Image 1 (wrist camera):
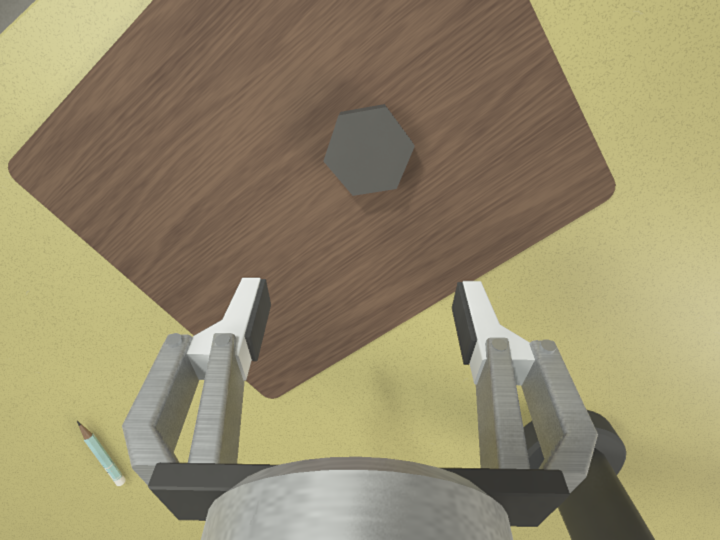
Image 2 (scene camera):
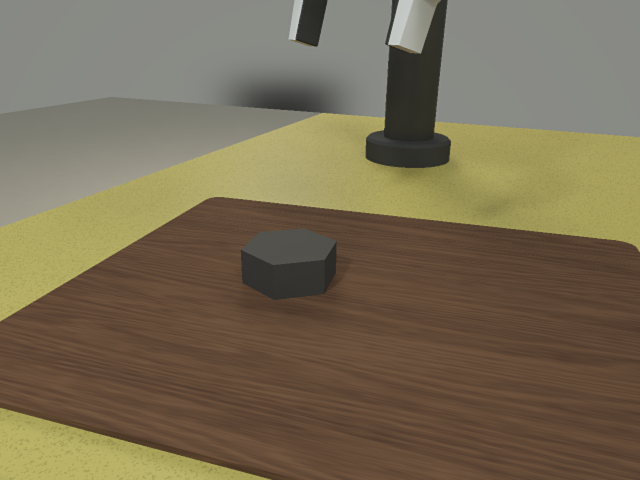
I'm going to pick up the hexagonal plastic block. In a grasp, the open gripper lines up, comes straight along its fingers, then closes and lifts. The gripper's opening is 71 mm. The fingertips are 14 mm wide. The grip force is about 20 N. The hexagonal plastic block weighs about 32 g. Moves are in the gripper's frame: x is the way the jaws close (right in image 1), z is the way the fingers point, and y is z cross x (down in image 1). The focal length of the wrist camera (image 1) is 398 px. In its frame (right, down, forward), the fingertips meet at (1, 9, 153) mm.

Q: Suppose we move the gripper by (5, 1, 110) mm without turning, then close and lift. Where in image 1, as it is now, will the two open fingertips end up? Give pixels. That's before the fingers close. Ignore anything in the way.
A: (311, 159) and (431, 161)

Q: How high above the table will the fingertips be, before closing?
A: 13 mm

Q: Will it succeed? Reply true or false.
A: true

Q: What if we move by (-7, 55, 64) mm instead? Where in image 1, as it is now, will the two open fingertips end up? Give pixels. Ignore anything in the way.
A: (289, 280) and (409, 282)

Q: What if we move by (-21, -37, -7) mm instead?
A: (177, 221) and (408, 224)

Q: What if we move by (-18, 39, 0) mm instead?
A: (240, 352) and (398, 355)

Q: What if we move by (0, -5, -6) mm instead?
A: (264, 292) and (459, 295)

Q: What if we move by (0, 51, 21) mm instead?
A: (291, 332) and (430, 334)

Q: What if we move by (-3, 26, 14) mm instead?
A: (277, 309) and (433, 311)

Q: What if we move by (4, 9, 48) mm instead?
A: (298, 235) and (443, 237)

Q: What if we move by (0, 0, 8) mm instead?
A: (272, 277) and (450, 280)
